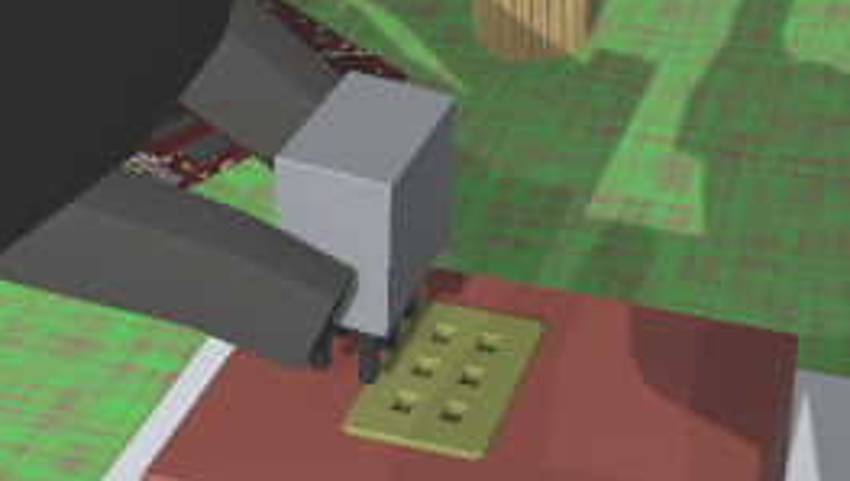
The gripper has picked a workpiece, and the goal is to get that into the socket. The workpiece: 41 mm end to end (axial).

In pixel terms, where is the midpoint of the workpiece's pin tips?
(365,338)
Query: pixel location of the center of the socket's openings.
(447,371)
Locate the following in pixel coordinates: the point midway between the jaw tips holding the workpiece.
(373,252)
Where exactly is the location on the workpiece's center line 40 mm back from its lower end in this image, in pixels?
(369,133)
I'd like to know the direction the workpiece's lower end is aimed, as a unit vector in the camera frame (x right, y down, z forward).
[-0.14, 0.82, 0.55]
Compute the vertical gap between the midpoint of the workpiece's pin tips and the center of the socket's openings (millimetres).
4 mm
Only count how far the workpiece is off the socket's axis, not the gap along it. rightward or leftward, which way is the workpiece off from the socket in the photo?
leftward
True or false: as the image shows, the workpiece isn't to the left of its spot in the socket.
False
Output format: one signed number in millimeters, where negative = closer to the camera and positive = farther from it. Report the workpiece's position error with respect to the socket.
5
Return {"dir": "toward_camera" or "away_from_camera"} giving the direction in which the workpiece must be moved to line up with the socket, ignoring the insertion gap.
{"dir": "toward_camera"}
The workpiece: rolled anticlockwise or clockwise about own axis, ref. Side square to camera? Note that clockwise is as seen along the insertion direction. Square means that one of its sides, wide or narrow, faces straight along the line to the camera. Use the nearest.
Clockwise
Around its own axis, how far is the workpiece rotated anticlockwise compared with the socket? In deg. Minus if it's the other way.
+1
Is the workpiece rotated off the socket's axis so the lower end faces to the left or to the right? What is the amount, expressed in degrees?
Left, 6°
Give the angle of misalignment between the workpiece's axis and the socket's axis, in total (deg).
6°
